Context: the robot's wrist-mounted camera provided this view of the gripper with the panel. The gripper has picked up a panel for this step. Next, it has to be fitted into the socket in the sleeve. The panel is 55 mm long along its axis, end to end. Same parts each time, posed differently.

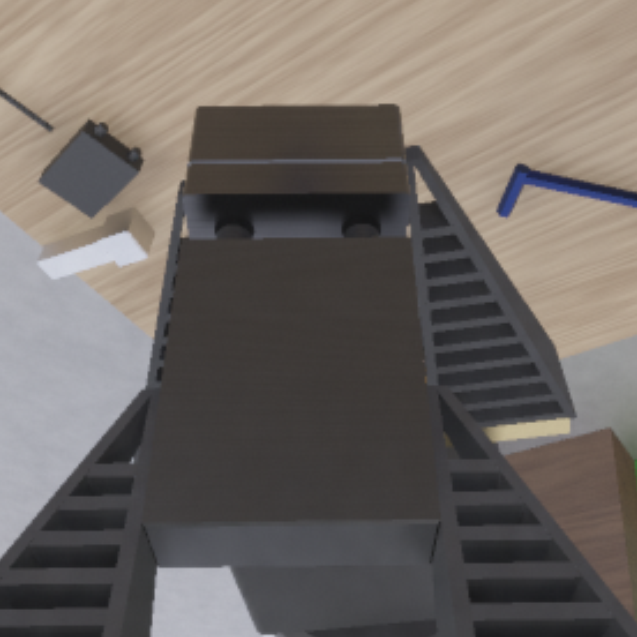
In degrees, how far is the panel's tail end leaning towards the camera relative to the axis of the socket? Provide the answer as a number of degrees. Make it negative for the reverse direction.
0

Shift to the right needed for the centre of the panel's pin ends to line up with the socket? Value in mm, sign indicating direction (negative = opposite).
0.0

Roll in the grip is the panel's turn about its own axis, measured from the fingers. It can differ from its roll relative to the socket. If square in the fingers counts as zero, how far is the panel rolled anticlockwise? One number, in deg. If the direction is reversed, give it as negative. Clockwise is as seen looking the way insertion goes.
0
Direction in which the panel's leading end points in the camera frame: [-0.01, -0.78, 0.63]

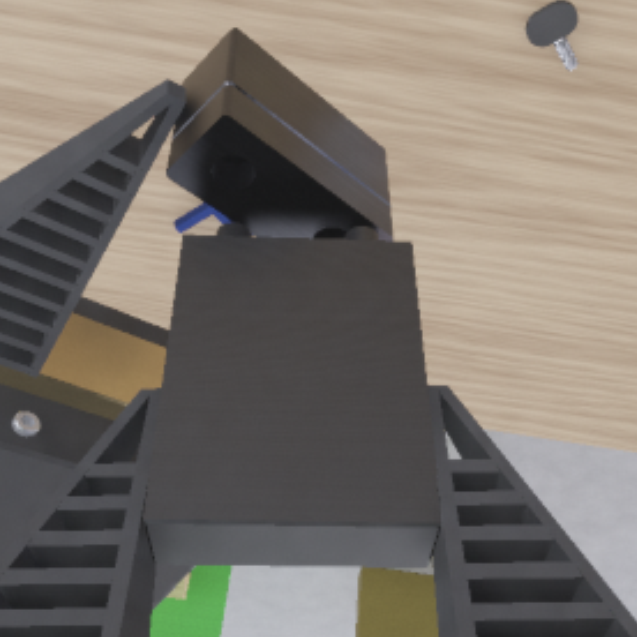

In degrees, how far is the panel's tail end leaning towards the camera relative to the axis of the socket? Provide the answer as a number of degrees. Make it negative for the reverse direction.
0

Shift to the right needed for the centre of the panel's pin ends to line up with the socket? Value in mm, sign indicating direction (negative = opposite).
-2.2

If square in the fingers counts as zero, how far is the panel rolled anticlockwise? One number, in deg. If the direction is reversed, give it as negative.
-3
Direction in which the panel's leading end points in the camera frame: [-0.01, -0.78, 0.63]

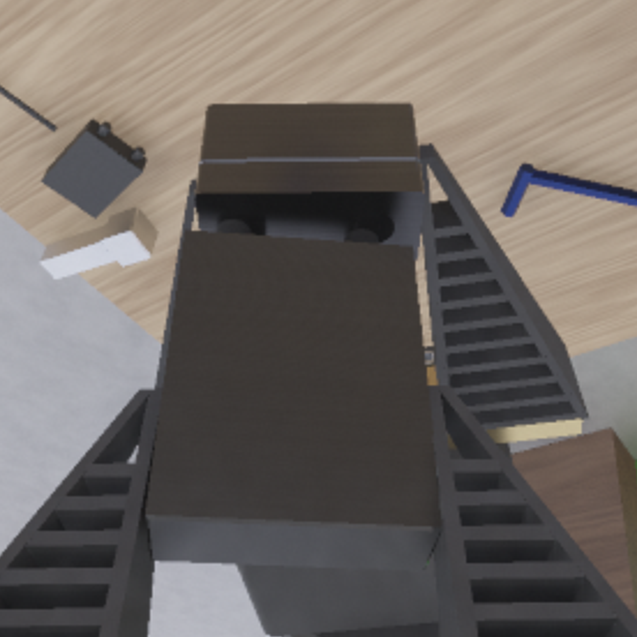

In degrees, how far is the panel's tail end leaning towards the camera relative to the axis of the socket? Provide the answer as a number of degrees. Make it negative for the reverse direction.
0

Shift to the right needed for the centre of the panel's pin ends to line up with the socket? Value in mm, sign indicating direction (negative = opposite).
2.0

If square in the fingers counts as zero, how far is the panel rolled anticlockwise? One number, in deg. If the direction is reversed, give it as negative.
-6
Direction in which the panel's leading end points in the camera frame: [-0.01, -0.78, 0.63]

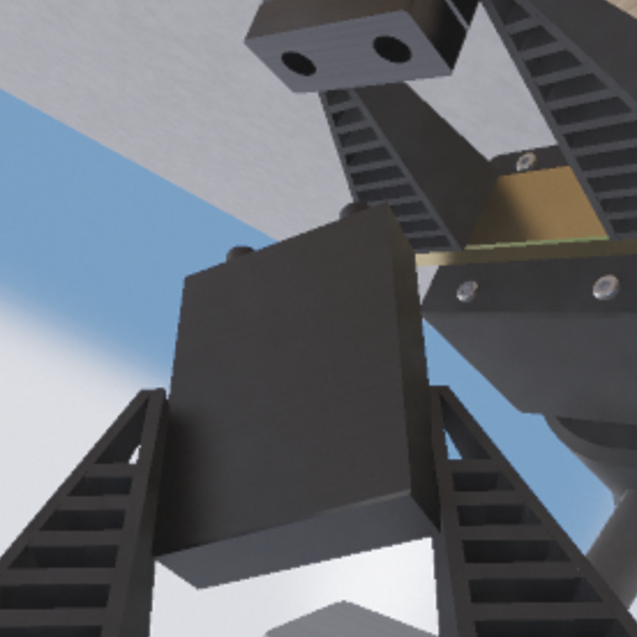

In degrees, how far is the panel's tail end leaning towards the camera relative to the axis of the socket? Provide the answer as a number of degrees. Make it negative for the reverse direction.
31

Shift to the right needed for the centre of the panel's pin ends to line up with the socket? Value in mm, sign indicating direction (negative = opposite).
-4.2

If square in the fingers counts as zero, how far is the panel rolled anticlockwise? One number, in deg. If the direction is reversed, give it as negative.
25
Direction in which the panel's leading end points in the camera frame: [-0.01, -0.78, 0.63]
